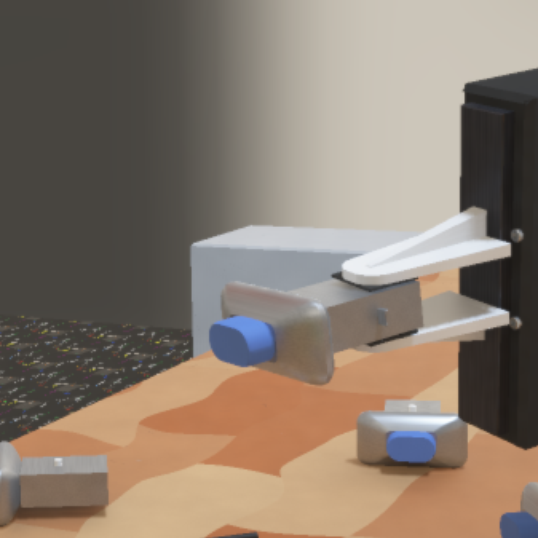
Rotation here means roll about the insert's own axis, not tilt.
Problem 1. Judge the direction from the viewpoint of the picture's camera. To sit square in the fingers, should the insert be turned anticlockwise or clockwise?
clockwise

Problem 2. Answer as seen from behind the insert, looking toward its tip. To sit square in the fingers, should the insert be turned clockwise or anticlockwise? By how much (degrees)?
7 deg anticlockwise
